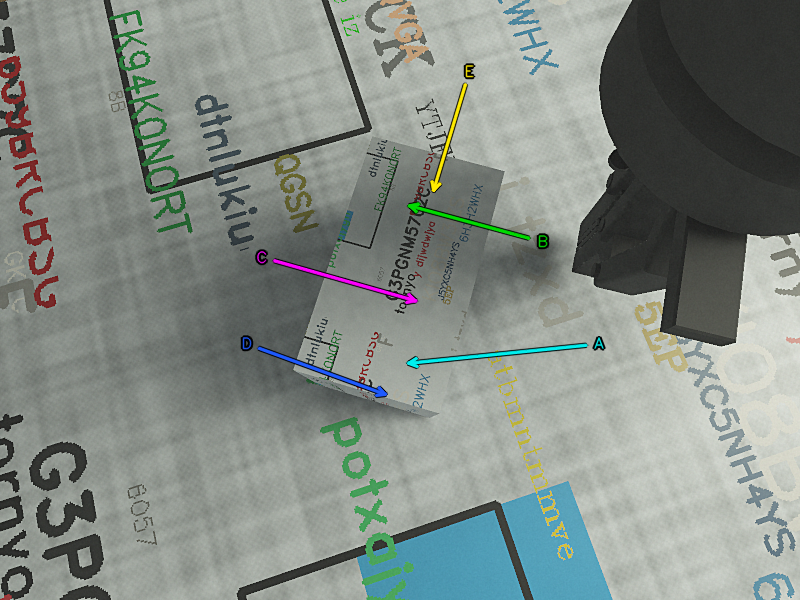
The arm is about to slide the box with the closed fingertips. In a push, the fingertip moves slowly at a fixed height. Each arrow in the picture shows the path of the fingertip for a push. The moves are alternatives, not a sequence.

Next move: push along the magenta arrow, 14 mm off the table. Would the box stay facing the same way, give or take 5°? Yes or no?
Yes

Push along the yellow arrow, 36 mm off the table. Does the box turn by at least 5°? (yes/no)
no
